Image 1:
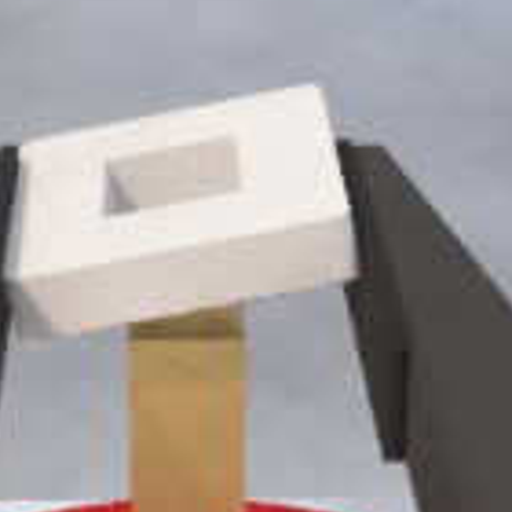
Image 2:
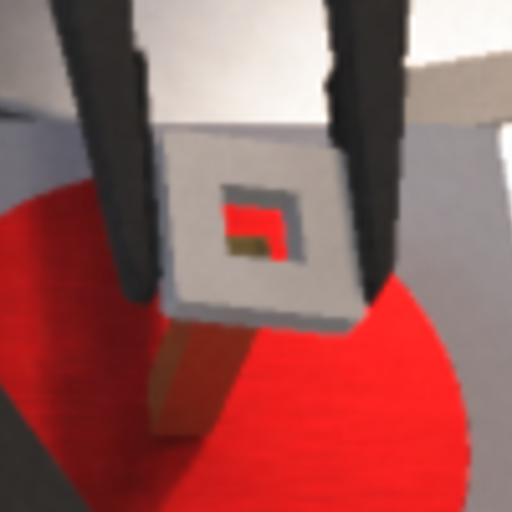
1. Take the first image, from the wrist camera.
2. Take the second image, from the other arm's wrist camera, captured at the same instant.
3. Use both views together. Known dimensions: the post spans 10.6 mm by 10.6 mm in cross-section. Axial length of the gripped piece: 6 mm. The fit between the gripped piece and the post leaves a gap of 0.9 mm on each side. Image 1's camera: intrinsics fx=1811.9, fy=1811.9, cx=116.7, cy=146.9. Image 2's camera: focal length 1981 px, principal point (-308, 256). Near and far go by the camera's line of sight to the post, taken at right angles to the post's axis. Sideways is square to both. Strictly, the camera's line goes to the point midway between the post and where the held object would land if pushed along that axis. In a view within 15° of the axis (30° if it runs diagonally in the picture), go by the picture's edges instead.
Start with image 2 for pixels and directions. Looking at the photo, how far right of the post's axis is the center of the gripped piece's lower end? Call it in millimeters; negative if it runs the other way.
0
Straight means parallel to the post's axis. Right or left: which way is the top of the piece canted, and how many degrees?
Right, 11 degrees
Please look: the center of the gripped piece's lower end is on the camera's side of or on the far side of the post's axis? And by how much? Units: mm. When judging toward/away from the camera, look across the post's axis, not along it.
0 mm
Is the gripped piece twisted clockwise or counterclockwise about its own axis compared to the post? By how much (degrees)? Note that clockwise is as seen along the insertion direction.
0 degrees
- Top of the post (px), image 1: (185, 296)
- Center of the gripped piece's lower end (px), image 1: (185, 236)
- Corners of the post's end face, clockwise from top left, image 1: (144, 277), (225, 276), (228, 315), (144, 316)
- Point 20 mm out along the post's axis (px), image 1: (184, 93)
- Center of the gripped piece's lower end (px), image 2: (247, 242)
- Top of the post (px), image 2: (239, 259)
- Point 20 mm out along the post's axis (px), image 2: (265, 194)
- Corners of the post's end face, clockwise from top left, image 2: (212, 237), (261, 238), (266, 281), (216, 280)
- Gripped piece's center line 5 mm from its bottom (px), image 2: (260, 226)
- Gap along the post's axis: 6 mm
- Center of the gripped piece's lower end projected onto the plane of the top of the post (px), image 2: (239, 260)
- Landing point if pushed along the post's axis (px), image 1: (185, 294)
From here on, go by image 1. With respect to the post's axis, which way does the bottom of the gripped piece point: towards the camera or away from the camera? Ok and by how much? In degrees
0 degrees
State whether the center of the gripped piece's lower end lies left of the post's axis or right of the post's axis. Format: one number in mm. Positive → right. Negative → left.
0
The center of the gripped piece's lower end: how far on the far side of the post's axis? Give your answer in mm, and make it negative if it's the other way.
0
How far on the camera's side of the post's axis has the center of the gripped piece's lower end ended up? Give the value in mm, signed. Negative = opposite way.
0
